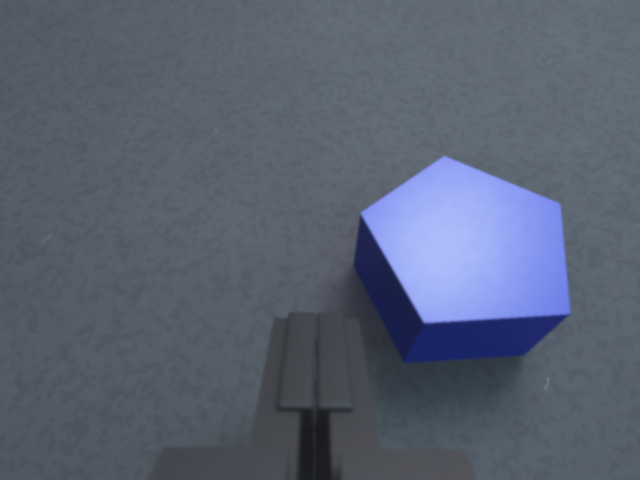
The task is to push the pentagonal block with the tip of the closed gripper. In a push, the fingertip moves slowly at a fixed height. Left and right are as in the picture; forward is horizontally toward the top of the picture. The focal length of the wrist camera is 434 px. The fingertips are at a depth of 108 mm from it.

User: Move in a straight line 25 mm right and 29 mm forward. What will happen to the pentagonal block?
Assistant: It slides, and turns clockwise by about 10° (seen from above).

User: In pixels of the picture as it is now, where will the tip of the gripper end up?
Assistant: [404, 252]

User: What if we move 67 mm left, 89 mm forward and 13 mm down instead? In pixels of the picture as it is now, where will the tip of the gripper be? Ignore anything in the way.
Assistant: [145, 142]
